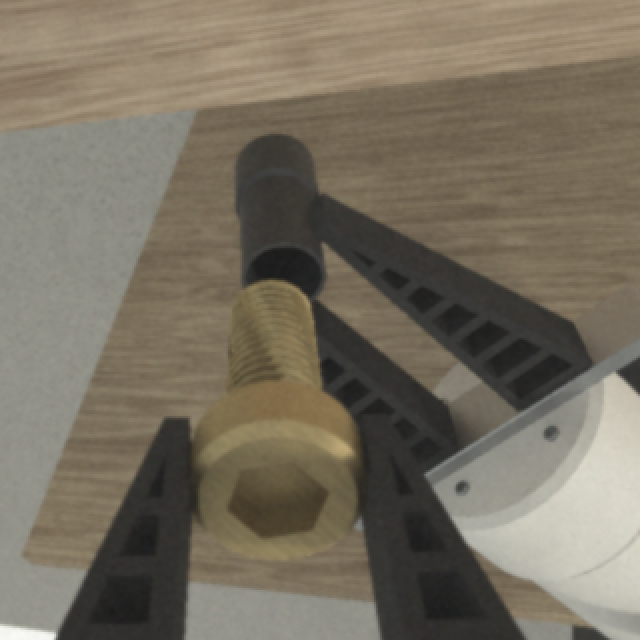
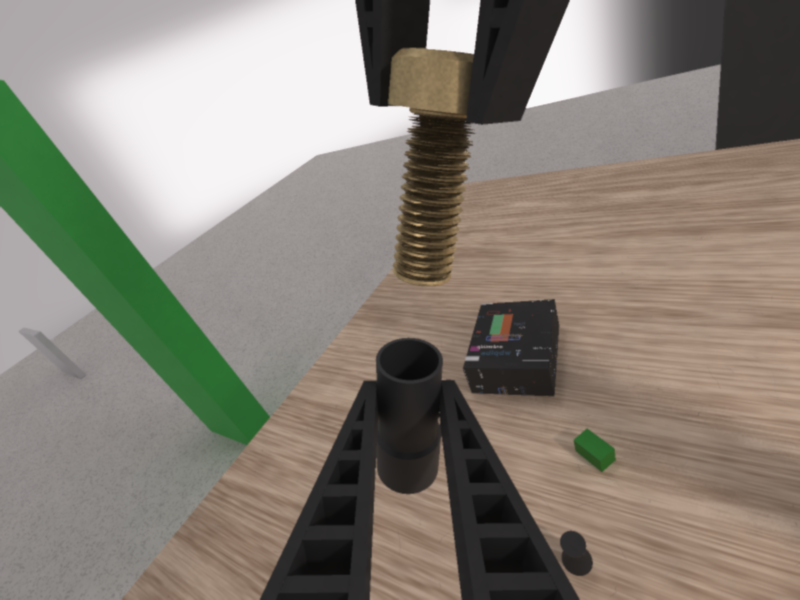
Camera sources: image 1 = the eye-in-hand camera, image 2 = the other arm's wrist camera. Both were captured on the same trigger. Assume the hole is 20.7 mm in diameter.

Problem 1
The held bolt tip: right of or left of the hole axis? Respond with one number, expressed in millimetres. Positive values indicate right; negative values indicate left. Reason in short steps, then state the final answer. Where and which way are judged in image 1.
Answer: Leading end at (271, 314), hole at (283, 277)
Gap along the axis ≈ 28.0 mm
Pushed straight in, it lands at (267, 248)
Its miss has a component of 14.1 px left
Scale that way ≈ 3.72 px/mm
Offset = 14.1 / 3.72 = 3.8 mm
So: -3.8

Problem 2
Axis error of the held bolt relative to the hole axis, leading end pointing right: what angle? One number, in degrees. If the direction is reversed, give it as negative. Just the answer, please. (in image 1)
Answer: 1

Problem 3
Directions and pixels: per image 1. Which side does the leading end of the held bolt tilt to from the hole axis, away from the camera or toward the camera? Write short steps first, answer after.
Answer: If it were straight, the held bolt would be seen about 39° from end-on
It's seen about 30° from end-on
Its back end leans 39 - 30 = 9° toward the camera, so its leading end points away from the camera
So: Away

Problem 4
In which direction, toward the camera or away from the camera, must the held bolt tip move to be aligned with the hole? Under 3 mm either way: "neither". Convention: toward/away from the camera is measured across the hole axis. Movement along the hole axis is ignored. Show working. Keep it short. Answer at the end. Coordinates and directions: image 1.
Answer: Image 1: leading end at (271, 314), hole at (283, 277)
Image 2: leading end at (421, 274), hole at (409, 359)
Let g be the gap along the axis, d the offset away from image 1's camera, and s the offset to the right in image 1
s ≈ -3.8 mm
In image 1 it looks 8.6 mm out along the axis: 0.6 g + 0.8 d + 0.01 s = 8.6
In image 2 it looks 27.6 mm out along the axis: 0.74 g - 0.51 d - 0.43 s = 27.6
Solving: g = 28.0 mm, d = -10.2 mm
So: Away
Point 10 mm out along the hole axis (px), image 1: (285, 300)
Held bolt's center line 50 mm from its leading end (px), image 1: (275, 450)
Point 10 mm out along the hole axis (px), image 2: (409, 336)
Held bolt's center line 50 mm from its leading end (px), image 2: (443, 110)
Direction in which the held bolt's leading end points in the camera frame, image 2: [-0.10, 0.89, 0.43]
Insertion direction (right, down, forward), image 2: [0.00, 0.84, 0.55]
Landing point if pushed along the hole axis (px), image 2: (419, 340)

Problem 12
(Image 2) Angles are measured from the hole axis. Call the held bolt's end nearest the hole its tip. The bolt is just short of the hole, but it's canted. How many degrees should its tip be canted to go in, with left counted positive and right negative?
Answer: -5°
